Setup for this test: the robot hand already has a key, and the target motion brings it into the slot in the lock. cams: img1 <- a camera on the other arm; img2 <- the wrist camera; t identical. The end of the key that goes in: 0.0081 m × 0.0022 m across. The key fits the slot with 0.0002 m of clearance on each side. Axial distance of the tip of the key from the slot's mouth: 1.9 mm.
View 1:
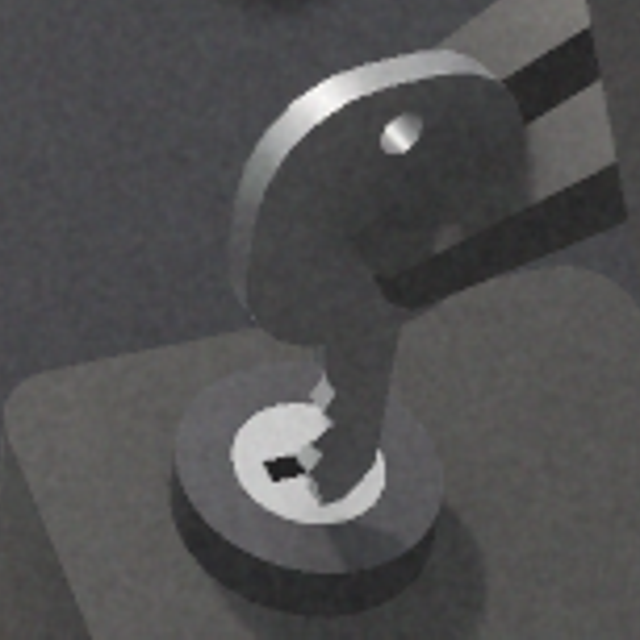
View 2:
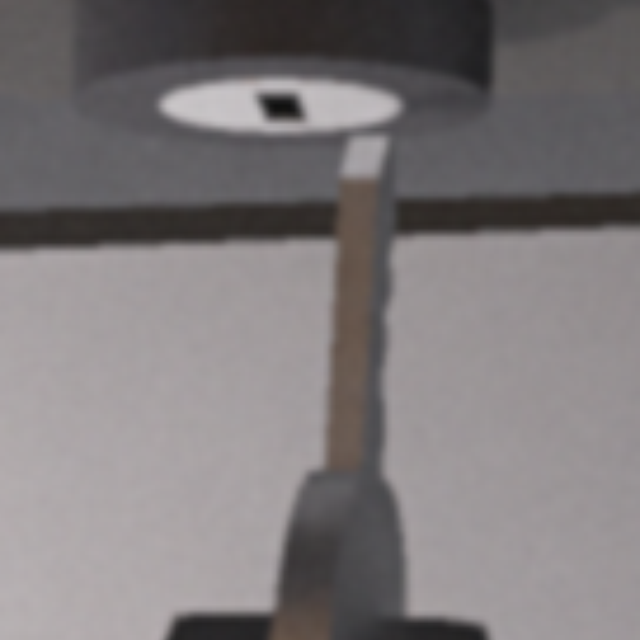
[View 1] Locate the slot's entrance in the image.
[308, 462]
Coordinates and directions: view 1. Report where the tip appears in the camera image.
[326, 494]
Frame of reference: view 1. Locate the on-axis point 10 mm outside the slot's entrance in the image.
[321, 383]
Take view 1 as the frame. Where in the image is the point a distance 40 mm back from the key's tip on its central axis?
[389, 133]
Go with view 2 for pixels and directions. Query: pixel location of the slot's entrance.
[281, 106]
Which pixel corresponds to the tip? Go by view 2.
[373, 141]
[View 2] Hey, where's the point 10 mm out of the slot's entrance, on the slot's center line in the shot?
[280, 278]
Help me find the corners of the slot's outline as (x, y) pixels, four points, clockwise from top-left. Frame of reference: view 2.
[253, 90], [297, 90], [308, 120], [265, 121]
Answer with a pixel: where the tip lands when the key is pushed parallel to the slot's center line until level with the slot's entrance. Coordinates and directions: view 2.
[373, 108]
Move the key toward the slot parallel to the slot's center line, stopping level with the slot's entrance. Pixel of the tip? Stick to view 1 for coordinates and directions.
[323, 510]
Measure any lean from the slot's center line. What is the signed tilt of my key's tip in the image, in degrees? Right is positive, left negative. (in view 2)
3°
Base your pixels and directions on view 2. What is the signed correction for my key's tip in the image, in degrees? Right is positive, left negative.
-3°
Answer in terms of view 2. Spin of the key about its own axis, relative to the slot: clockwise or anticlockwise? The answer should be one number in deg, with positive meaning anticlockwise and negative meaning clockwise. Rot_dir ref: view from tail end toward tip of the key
7
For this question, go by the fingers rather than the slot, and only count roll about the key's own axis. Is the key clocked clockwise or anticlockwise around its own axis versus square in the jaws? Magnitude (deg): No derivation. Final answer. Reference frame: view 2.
Anticlockwise, 10°
